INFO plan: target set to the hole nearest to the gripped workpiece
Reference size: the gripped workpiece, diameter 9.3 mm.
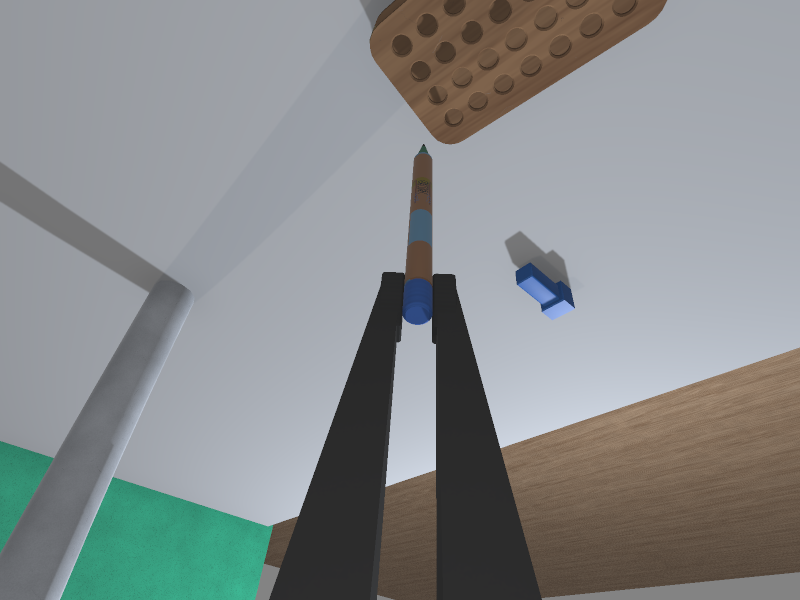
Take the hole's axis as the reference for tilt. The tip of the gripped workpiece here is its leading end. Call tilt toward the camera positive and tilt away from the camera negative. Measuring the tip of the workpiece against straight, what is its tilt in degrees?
-9°
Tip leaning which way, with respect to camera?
Away from the camera.
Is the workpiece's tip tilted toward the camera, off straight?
No.
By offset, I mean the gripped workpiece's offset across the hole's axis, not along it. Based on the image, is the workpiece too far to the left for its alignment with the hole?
Yes
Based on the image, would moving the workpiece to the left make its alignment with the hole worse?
Yes
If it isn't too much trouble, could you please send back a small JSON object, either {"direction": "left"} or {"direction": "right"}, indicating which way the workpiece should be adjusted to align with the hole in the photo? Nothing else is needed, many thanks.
{"direction": "right"}
